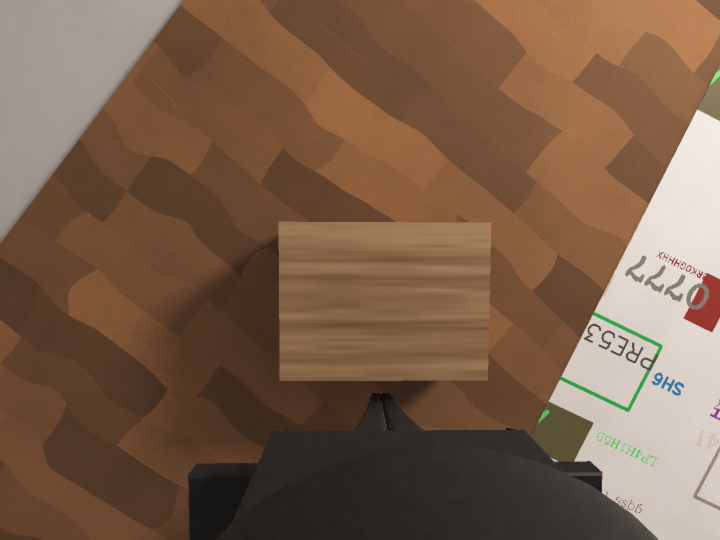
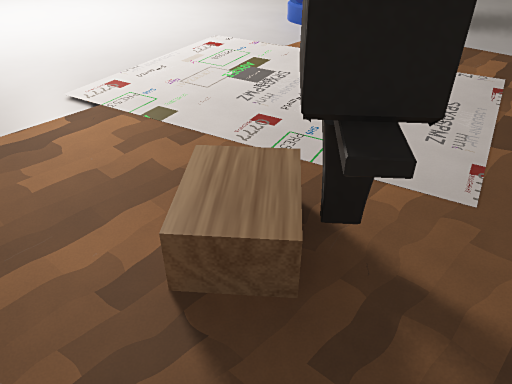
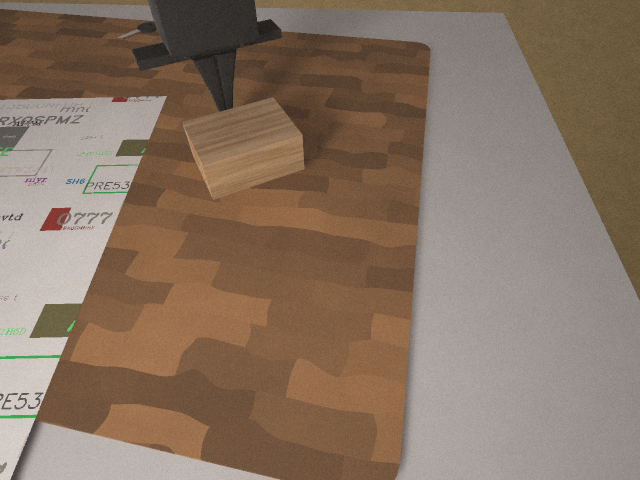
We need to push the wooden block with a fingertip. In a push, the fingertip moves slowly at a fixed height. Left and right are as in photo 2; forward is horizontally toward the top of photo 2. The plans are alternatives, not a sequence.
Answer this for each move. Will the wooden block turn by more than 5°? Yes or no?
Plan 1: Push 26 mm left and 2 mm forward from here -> No
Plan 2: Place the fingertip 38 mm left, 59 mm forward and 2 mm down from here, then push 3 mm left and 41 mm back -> No
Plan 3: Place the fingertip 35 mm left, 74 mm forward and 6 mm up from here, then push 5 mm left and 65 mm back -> No
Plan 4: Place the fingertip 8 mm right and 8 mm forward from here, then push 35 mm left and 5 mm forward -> Yes
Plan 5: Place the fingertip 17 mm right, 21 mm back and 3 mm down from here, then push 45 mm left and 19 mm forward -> No
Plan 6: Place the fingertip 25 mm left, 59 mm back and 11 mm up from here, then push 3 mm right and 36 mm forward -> Yes
